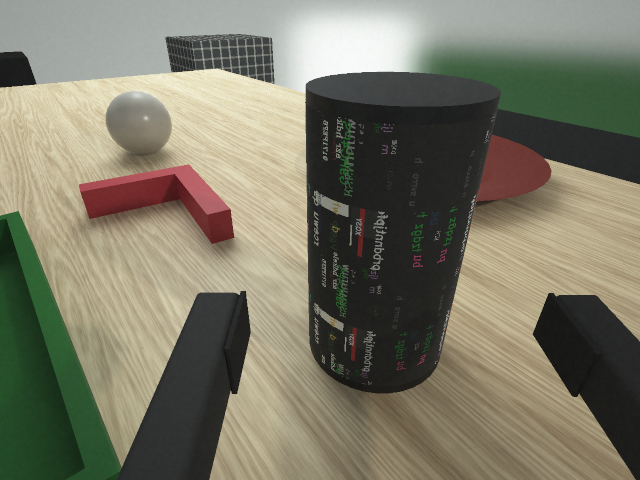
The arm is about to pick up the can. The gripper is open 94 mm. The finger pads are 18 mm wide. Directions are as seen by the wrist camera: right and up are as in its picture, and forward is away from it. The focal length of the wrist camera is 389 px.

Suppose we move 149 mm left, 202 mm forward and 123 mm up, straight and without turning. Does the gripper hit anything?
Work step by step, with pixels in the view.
Path of the gripper's tip: (393, 312) to (172, 122)
Height above the table: 61 mm to 61 mm
After 34 mm, a finger hits the can at (461, 244).
Answer: Yes.

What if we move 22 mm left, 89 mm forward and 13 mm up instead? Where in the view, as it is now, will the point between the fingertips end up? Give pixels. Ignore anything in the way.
(323, 259)

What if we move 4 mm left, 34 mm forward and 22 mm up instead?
(369, 242)

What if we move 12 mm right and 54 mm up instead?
(429, 145)
